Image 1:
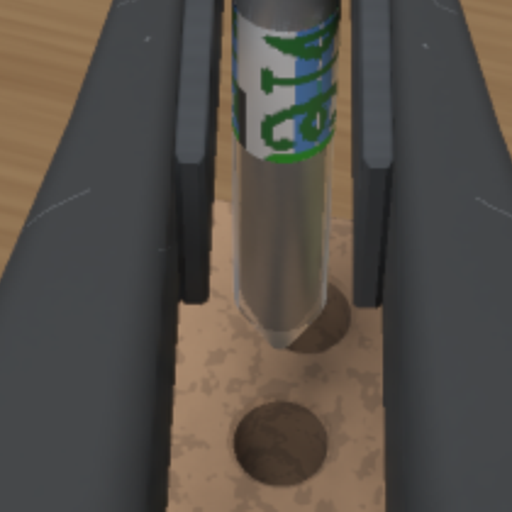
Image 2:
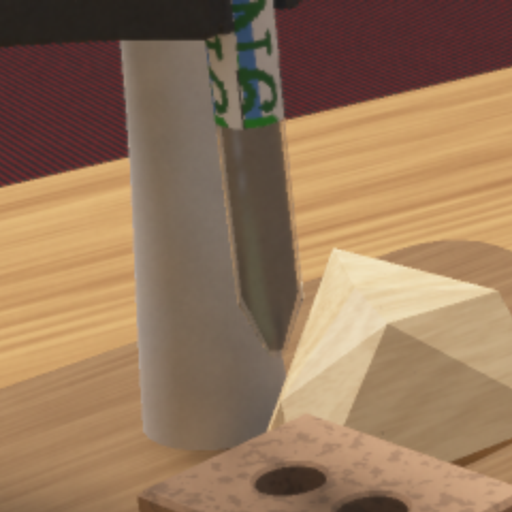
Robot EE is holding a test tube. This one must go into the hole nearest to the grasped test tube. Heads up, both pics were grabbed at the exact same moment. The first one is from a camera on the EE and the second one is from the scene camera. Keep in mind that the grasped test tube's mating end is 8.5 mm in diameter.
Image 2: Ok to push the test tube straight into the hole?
Yes. It's lined up and straight, so guide it straight in.
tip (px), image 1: [279, 339]
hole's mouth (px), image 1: [280, 440]
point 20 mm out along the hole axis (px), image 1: [283, 324]
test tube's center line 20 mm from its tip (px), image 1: [282, 208]
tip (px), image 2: [276, 354]
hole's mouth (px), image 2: [290, 477]
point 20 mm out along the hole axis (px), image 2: [274, 338]
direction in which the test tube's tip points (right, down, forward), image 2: [0.05, 0.89, 0.45]
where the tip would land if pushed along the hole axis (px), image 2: [290, 476]
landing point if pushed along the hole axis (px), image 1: [277, 441]
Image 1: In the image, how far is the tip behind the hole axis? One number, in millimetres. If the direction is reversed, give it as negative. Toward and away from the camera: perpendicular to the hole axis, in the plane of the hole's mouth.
-0.1
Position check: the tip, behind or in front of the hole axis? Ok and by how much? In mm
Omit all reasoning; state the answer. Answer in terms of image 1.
0.1 mm in front
